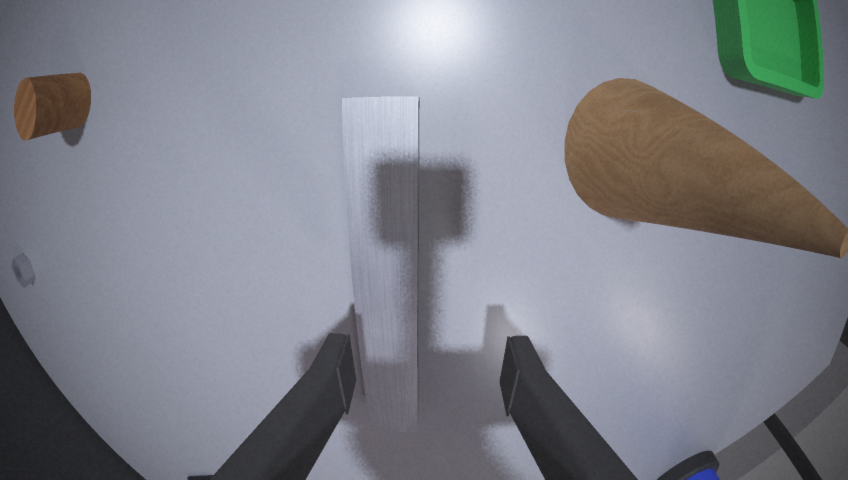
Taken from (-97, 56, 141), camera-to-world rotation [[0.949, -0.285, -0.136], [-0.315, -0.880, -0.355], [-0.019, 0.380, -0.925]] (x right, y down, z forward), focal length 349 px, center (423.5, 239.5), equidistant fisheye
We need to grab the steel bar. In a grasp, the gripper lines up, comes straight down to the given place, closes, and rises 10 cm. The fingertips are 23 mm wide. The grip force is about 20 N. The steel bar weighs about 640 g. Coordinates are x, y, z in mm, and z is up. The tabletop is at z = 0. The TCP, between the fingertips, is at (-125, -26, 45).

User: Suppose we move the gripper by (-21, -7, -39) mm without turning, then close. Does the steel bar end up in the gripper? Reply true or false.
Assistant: true

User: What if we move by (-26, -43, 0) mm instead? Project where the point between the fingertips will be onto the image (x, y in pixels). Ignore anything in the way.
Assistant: (402, 437)

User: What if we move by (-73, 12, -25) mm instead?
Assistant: (273, 334)

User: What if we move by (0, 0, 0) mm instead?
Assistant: (428, 360)
